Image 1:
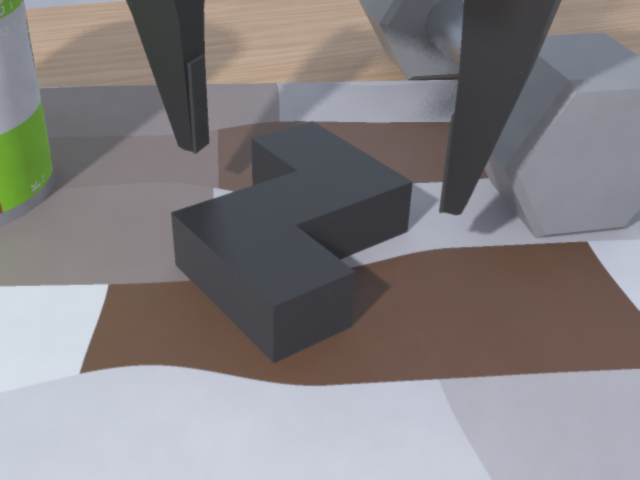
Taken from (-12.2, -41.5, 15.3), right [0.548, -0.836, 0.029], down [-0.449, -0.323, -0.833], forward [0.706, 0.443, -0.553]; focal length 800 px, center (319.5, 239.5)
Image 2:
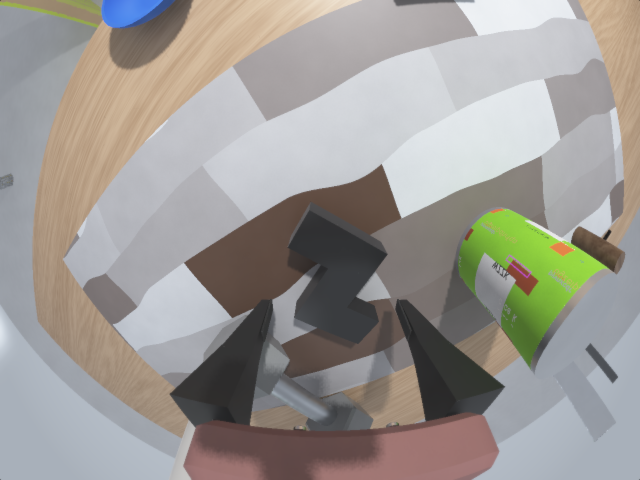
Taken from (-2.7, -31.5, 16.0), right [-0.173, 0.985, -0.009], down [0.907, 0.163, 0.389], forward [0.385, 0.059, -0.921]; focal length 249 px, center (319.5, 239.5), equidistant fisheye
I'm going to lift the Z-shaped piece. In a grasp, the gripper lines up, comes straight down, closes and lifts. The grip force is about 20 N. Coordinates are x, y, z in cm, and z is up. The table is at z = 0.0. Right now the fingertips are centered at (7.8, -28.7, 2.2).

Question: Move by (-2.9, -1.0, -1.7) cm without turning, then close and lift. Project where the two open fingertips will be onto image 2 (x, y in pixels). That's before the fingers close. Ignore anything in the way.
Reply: (266, 254) and (390, 255)

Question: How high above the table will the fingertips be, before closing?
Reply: 0.5 cm

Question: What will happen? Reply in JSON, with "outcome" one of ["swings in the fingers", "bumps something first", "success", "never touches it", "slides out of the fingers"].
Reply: {"outcome": "success"}

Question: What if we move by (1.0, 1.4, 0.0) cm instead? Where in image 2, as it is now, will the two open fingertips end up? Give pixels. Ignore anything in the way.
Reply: (290, 317) and (408, 315)

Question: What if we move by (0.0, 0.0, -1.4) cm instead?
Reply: (275, 293) and (391, 293)

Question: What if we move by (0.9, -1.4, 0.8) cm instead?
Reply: (250, 317) and (375, 319)

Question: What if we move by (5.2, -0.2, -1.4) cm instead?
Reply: (269, 338) and (369, 339)

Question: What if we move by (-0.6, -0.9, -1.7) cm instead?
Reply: (266, 281) and (382, 282)
